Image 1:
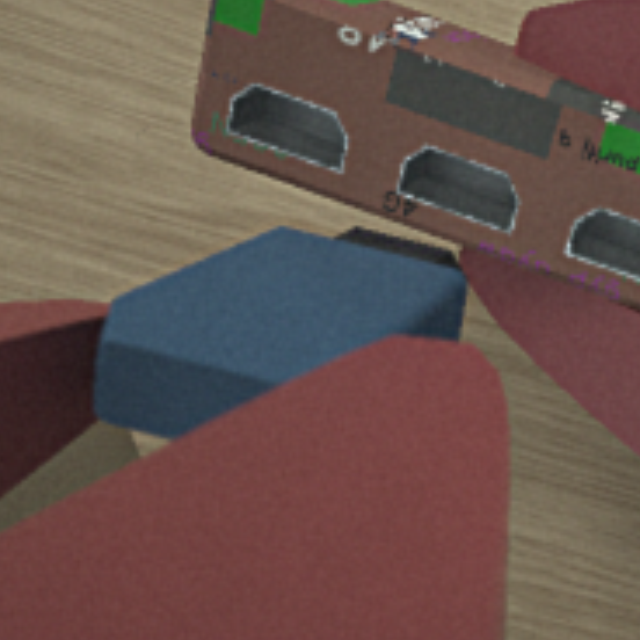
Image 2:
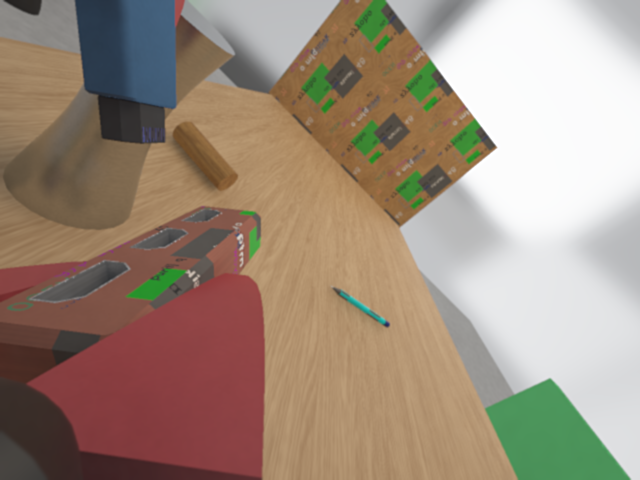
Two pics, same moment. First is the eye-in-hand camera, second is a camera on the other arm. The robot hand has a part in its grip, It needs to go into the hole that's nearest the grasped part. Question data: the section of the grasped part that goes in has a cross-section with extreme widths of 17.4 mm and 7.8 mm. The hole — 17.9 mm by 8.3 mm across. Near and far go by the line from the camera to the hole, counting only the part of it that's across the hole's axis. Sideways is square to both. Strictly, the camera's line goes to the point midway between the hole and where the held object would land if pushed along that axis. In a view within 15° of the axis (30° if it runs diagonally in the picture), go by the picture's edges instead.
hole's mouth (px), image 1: [460, 186]
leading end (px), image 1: [400, 267]
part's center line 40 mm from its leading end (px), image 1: [205, 394]
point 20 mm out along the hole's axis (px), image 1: [407, 225]
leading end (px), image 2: [139, 141]
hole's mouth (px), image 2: [164, 238]
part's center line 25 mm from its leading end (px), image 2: [133, 31]
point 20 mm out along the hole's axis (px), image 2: [156, 173]
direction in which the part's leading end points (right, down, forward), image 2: [-0.15, 0.93, 0.33]
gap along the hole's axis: 28.8 mm
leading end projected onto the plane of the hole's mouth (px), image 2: [152, 241]
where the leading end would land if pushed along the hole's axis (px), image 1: [478, 203]
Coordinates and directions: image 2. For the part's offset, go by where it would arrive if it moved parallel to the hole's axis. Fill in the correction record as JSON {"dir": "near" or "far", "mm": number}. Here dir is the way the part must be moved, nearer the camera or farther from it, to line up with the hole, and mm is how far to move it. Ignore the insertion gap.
{"dir": "far", "mm": 1.8}
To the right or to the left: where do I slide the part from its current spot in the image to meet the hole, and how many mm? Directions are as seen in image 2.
To the right, 3.2 mm
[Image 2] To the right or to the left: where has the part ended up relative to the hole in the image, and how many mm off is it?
To the left, 3.2 mm
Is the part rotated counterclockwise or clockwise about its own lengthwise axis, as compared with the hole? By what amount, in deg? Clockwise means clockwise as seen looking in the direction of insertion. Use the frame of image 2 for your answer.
counterclockwise, 6 degrees
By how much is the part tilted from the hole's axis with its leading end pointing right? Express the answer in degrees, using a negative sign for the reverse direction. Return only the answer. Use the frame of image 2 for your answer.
-4
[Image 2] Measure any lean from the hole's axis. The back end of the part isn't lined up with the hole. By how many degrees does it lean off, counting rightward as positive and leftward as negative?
+4°
